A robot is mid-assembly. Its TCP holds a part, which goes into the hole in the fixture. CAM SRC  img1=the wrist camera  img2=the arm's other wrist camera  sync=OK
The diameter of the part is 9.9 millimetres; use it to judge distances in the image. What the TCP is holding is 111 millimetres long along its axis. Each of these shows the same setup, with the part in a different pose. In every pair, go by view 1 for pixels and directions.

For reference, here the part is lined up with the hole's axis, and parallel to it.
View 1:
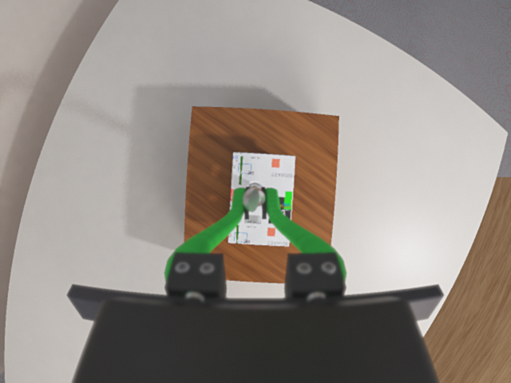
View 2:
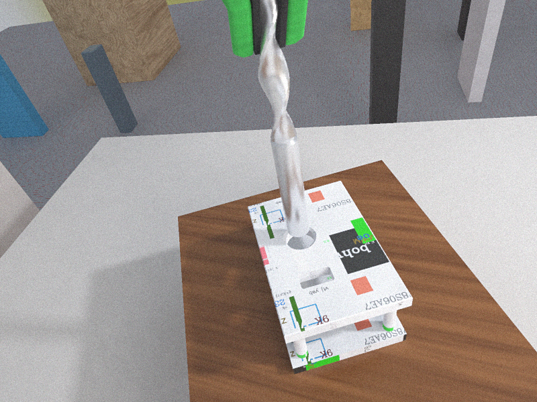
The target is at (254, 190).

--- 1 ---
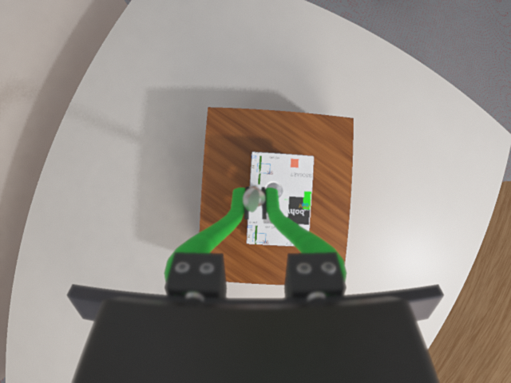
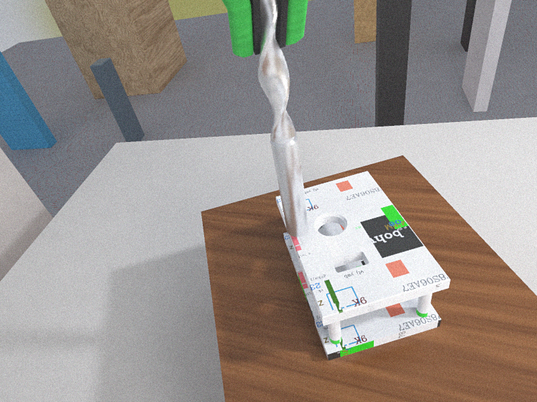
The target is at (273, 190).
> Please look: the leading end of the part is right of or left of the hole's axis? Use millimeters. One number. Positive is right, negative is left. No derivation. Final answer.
-15.4
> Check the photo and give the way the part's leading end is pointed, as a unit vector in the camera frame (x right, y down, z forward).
[0.00, -0.04, 1.00]

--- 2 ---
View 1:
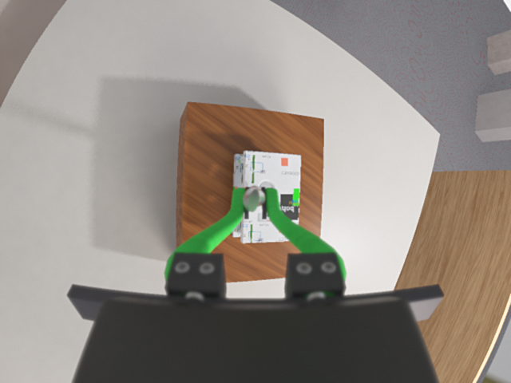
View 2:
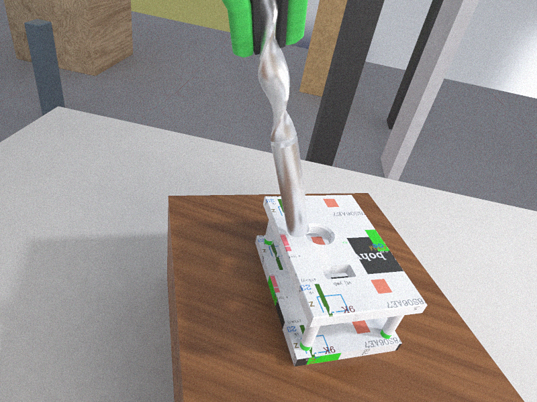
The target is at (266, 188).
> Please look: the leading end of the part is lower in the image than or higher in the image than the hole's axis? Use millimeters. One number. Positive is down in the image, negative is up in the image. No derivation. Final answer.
2.2
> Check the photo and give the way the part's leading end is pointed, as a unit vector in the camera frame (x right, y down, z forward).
[0.00, -0.04, 1.00]

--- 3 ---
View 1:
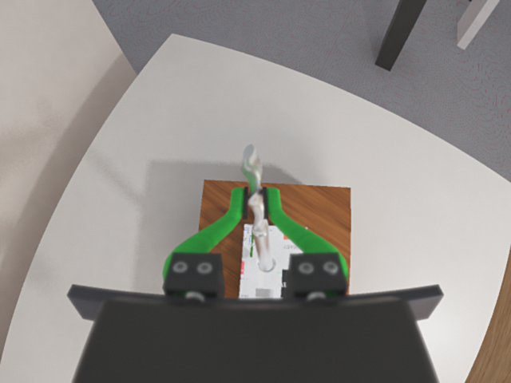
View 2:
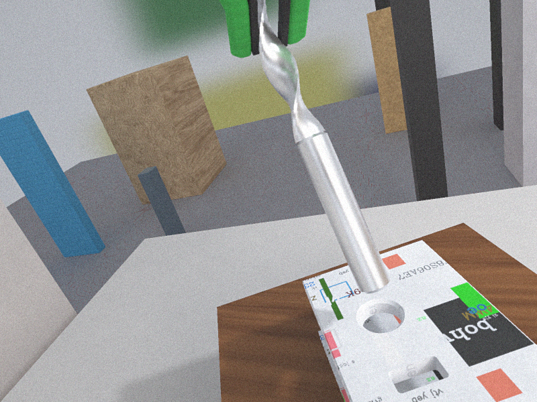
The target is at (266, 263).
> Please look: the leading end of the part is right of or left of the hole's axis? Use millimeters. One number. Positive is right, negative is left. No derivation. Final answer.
-0.1
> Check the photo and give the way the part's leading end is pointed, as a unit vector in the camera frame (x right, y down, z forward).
[0.10, 0.64, 0.76]

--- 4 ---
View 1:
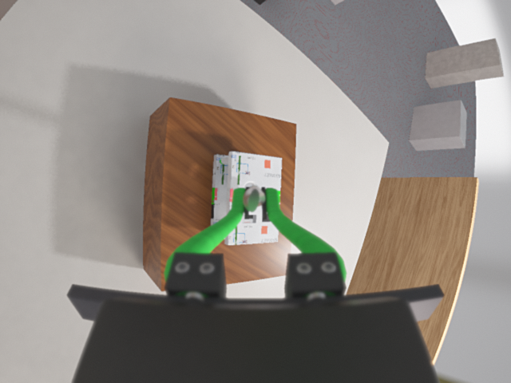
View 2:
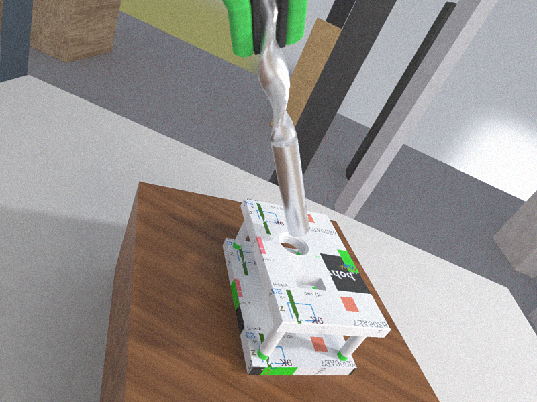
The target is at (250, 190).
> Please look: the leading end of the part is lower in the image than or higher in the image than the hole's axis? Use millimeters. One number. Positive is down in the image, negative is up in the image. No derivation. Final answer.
0.2
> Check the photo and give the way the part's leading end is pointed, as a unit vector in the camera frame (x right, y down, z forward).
[0.00, -0.04, 1.00]
